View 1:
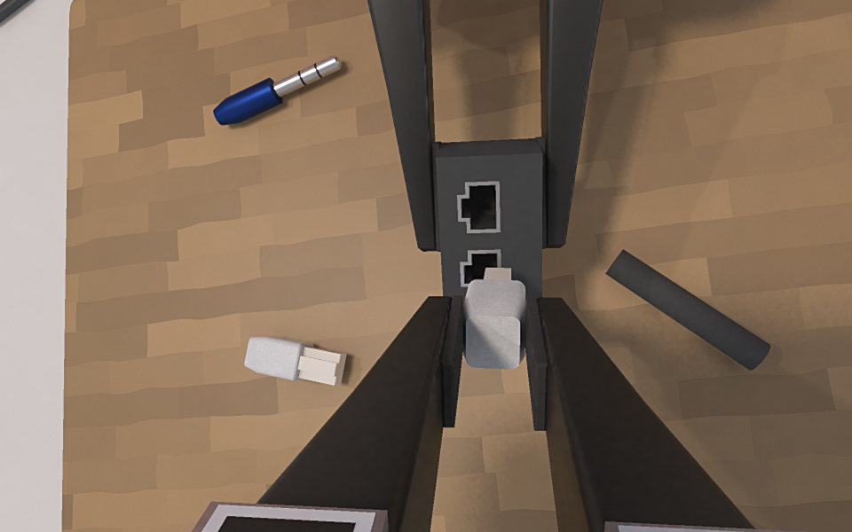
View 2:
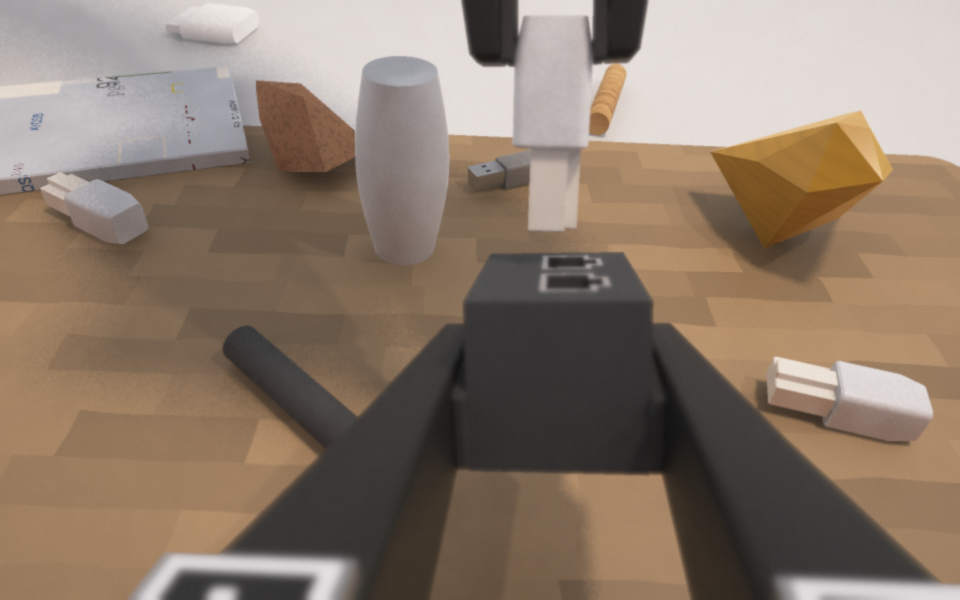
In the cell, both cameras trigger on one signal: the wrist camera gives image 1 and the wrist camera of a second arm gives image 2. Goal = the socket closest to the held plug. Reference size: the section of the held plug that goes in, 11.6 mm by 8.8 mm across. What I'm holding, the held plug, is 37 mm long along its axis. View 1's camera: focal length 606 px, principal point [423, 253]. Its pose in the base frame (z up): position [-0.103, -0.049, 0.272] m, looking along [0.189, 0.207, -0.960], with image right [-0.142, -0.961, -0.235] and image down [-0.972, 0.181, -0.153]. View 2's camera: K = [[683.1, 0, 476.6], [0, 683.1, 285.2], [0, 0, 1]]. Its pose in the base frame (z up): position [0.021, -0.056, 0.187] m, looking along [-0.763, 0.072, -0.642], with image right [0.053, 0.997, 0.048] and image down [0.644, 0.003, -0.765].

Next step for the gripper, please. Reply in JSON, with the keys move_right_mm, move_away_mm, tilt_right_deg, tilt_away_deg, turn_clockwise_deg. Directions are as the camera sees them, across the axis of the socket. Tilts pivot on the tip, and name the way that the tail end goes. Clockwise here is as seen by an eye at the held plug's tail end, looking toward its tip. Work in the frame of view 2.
{"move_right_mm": 3.5, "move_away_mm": -1.6, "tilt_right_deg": -3, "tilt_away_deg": 5, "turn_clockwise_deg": -2}

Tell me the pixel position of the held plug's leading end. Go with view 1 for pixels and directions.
[498, 288]

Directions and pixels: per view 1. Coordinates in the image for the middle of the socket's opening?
[484, 274]

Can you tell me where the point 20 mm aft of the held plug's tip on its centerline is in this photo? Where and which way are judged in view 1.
[495, 314]

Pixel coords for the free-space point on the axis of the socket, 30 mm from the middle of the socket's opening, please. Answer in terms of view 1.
[485, 320]

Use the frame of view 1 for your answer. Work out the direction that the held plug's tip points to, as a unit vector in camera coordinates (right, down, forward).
[0.15, -0.24, 0.96]

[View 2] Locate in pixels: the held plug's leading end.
[547, 225]

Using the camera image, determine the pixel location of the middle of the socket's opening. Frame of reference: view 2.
[566, 262]

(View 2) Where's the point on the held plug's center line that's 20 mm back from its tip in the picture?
[552, 117]

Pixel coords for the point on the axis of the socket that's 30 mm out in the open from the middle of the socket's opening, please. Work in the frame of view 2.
[565, 99]

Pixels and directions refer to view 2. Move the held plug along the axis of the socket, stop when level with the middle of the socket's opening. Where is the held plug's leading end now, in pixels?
[547, 260]

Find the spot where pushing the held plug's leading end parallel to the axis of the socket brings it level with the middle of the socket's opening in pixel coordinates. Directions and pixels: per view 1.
[497, 279]
